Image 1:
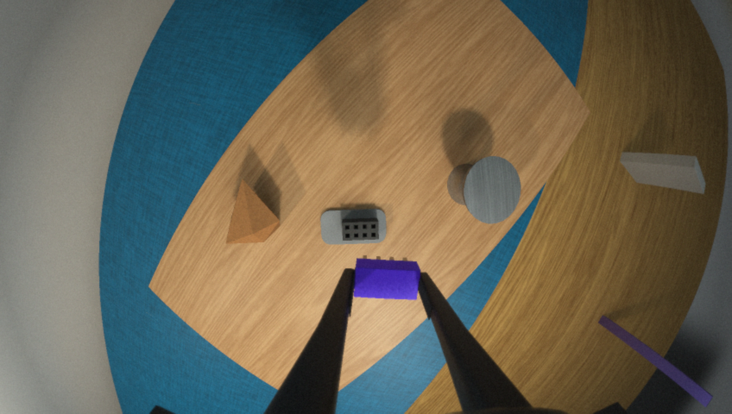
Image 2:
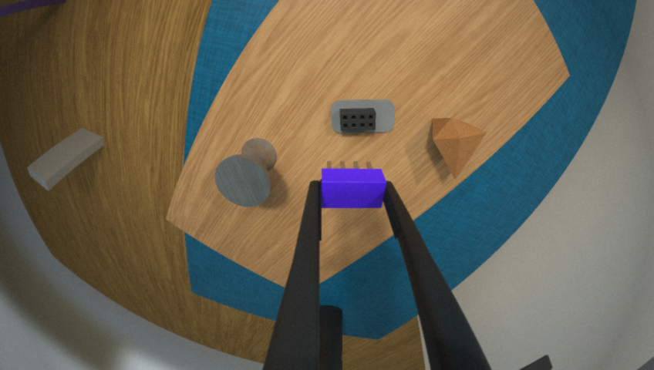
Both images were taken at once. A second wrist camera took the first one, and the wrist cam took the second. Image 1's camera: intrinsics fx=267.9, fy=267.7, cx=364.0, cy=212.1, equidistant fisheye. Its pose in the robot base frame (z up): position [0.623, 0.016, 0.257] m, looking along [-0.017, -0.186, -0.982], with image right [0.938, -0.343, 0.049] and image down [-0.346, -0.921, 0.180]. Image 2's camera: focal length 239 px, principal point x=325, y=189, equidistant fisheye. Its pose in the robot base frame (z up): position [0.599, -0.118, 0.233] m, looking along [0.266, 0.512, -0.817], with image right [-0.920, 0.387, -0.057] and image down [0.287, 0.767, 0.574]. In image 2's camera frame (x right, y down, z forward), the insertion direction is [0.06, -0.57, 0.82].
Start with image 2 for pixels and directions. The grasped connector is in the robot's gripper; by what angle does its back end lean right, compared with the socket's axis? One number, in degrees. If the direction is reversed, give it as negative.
4.0

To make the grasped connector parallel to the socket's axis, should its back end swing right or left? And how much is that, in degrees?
left, 4.0 degrees

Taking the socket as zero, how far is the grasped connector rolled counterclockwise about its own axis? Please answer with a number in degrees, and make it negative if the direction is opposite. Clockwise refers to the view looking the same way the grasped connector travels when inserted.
-4.8

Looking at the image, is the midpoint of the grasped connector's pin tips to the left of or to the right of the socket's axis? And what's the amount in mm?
left, 11.5 mm

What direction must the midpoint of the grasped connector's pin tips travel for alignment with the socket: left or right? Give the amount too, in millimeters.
right, 11.5 mm

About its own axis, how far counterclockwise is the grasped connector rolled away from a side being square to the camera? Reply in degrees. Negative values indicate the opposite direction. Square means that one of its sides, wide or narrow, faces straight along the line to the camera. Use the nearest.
-12.7
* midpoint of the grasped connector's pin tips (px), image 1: x=384, y=264
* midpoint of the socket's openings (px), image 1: x=360, y=231
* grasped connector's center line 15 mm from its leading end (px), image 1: x=385, y=274
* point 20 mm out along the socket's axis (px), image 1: x=361, y=236
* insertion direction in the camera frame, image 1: [-0.05, -0.18, 0.98]
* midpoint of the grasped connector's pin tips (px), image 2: x=348, y=168
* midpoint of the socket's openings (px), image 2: x=358, y=121
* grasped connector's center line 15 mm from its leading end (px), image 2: x=350, y=181
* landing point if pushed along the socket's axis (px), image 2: x=345, y=122
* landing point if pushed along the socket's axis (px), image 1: x=372, y=229

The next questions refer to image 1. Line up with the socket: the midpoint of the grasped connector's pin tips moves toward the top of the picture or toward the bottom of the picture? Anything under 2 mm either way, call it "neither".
neither
